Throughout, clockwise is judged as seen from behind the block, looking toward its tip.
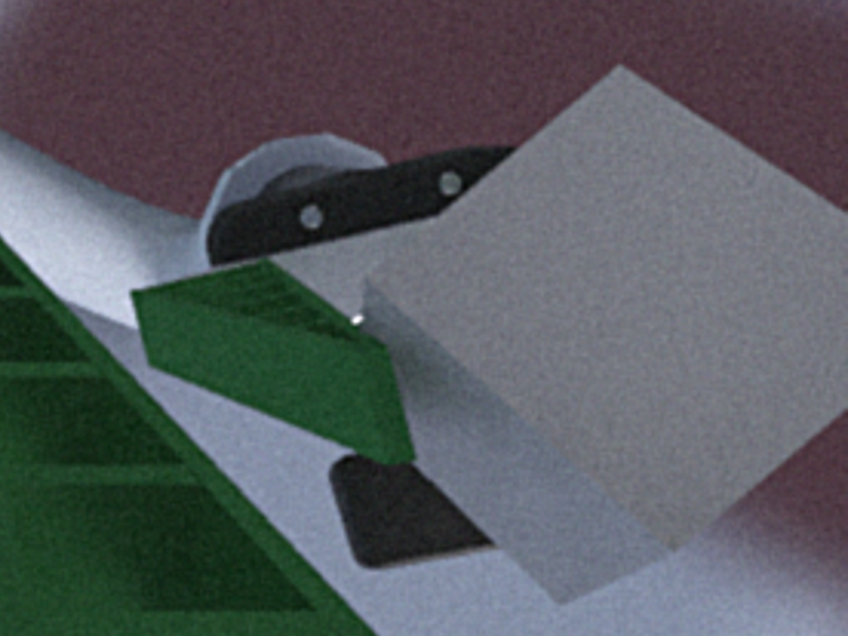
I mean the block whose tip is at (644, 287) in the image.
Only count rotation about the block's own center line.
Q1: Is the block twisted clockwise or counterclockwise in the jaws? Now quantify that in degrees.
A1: clockwise, 27.3 deg
